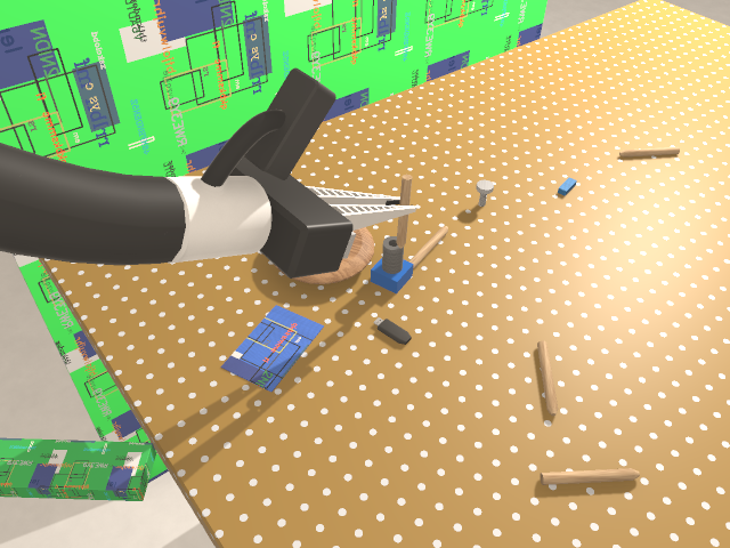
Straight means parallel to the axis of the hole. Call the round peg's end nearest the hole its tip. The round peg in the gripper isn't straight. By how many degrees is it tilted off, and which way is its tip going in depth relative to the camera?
5.5°, tip toward the camera
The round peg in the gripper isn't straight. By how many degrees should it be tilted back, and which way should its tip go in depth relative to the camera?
5.5°, tip away from the camera
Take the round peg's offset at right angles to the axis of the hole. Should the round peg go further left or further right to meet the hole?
left
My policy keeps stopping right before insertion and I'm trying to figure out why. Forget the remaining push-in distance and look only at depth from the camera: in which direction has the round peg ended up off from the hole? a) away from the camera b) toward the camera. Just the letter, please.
b
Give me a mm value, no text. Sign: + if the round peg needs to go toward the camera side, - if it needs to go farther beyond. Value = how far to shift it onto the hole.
-6.9
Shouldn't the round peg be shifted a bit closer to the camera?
No
